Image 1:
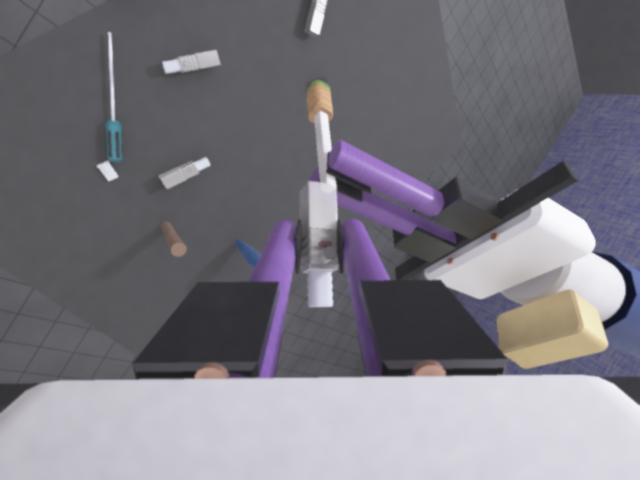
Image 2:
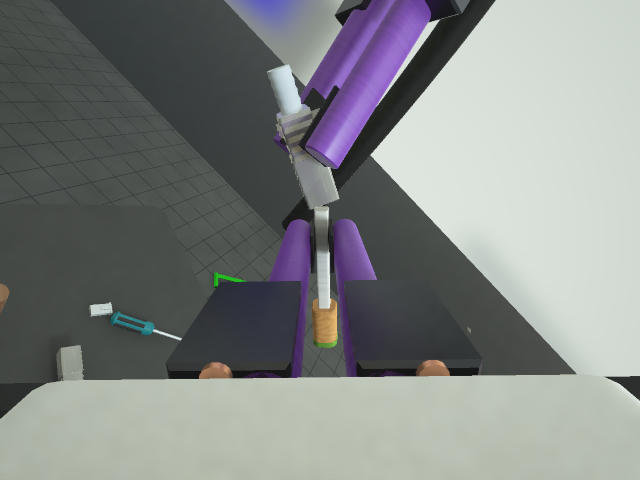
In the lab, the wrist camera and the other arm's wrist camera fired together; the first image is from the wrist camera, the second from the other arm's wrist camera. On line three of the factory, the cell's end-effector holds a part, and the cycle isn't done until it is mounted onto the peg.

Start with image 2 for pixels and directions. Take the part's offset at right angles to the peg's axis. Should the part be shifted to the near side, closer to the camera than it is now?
Yes
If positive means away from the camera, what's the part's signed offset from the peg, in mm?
+6.8 mm
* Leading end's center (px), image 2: (321, 198)
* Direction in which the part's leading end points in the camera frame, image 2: [0.29, 0.80, 0.52]
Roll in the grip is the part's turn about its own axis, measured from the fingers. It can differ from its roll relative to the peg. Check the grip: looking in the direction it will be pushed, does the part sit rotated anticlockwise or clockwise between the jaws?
It sits rotated clockwise between the jaws.
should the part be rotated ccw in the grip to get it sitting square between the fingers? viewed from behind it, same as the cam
yes
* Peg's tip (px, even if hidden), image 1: (328, 188)
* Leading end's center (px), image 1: (317, 188)
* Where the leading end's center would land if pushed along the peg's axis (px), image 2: (321, 203)
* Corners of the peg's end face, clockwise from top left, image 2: (315, 206), (328, 206), (327, 211), (313, 211)
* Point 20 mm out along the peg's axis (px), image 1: (331, 220)
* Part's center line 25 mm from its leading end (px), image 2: (305, 149)
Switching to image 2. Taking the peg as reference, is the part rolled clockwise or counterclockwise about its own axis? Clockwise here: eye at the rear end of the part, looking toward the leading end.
Counterclockwise
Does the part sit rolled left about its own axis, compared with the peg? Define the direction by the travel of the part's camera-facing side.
No
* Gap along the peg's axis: 2.4 mm
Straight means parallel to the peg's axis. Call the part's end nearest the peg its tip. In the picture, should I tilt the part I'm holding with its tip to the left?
Yes
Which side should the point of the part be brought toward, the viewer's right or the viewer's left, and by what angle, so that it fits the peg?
The viewer's left, 15°
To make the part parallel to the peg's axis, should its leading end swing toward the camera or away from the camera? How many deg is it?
6° toward
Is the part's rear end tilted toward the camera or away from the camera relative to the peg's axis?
Toward
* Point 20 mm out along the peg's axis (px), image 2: (319, 166)
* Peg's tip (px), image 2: (321, 208)
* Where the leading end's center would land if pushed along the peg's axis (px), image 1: (317, 184)
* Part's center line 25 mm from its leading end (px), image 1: (318, 236)
